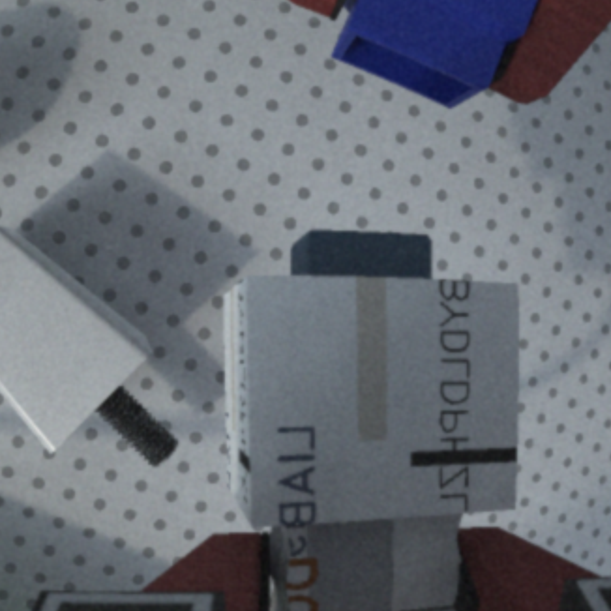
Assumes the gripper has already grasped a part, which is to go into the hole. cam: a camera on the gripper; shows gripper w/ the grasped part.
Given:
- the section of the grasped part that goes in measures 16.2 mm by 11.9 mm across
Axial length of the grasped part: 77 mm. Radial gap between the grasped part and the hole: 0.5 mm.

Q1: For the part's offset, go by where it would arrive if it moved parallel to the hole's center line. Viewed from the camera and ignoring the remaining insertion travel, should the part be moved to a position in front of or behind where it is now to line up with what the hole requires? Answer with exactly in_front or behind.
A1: behind

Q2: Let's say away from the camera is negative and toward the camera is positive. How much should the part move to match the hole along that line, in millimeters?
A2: -4 mm

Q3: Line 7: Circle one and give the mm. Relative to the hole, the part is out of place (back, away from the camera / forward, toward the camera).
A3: Forward, toward the camera, 4 mm

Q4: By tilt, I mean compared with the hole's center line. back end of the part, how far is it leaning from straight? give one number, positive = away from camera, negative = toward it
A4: -5.7°

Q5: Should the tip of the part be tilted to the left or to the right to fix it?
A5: The tip should be tilted to the right.

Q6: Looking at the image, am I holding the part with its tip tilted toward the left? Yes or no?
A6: Yes

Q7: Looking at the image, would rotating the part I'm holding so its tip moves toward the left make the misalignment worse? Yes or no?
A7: Yes

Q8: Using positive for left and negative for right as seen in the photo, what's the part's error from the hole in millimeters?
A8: -3 mm
